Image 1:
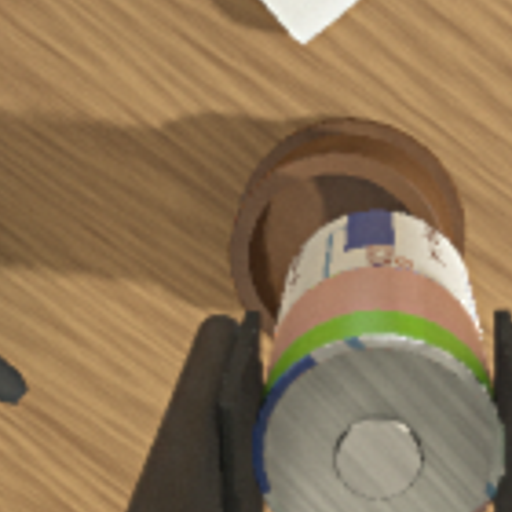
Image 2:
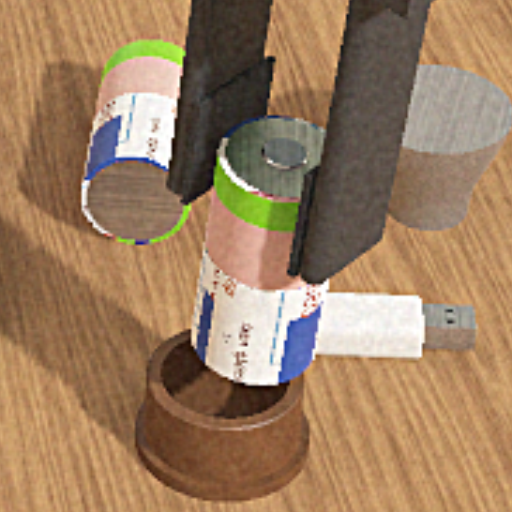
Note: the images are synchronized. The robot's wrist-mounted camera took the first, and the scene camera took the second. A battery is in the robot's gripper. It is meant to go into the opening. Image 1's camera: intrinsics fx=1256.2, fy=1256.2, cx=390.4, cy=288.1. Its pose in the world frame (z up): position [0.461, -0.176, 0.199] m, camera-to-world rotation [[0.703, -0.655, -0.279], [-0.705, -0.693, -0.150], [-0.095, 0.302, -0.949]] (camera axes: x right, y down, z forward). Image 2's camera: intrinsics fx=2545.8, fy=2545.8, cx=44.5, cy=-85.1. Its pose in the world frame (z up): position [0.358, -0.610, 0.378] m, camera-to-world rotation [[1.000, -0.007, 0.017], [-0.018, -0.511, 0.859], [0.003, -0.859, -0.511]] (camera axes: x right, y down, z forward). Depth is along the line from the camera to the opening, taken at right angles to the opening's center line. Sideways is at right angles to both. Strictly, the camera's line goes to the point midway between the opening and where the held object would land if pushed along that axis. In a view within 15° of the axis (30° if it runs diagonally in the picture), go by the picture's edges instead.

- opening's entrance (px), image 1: (337, 262)
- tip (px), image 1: (377, 299)
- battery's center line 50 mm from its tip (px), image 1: (378, 455)
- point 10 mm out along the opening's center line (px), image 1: (327, 281)
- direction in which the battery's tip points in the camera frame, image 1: [-0.01, -0.31, 0.95]
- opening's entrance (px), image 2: (225, 374)
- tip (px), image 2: (253, 340)
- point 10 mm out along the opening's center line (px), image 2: (227, 338)
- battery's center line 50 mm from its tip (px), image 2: (284, 157)
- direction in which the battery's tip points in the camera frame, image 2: [-0.08, 0.81, 0.58]
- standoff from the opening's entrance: 14.5 mm
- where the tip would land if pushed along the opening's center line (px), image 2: (250, 394)
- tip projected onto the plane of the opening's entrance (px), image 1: (387, 270)
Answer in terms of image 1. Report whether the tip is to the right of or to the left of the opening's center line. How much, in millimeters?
right, 7.5 mm
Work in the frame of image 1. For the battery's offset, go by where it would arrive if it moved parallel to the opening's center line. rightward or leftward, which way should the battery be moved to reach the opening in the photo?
leftward
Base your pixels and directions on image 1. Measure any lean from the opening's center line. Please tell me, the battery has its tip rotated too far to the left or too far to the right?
Too far to the left.
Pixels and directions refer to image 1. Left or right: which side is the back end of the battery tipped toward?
Right
